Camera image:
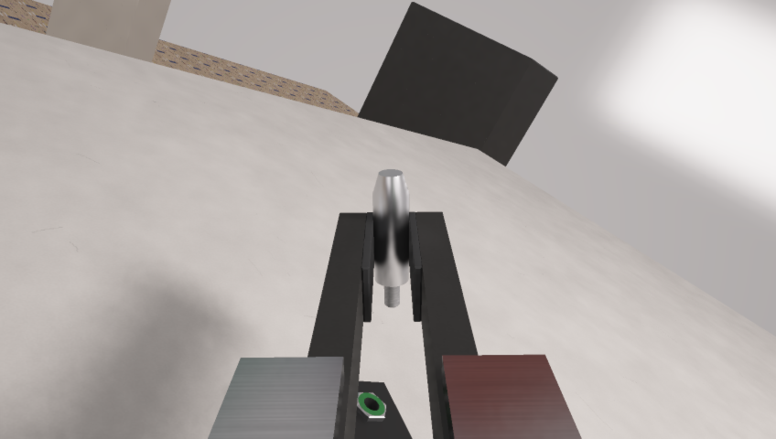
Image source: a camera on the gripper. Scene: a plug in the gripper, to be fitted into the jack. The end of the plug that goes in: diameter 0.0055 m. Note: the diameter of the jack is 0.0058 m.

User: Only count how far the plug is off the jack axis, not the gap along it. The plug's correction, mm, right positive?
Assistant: 11 mm

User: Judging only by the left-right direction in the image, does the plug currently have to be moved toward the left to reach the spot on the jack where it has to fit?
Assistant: No

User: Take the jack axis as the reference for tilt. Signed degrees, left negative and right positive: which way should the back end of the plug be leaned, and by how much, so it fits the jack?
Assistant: +25°

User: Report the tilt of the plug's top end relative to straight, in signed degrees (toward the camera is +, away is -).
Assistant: +12°

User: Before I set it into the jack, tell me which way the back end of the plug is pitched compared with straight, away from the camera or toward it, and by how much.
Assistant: Toward the camera by 12°

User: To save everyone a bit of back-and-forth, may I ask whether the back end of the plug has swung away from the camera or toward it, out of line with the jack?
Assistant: Toward

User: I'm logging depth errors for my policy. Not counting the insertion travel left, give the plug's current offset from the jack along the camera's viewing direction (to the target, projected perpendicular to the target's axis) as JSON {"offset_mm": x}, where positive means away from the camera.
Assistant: {"offset_mm": 16}
